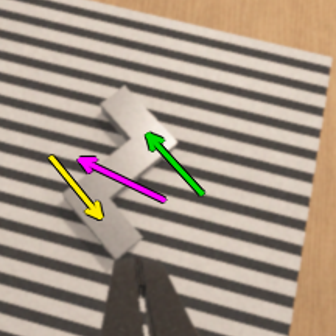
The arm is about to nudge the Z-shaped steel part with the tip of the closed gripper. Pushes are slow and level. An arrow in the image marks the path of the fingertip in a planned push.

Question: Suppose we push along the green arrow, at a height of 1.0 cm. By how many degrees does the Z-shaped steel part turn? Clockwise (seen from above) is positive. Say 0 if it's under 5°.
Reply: -22
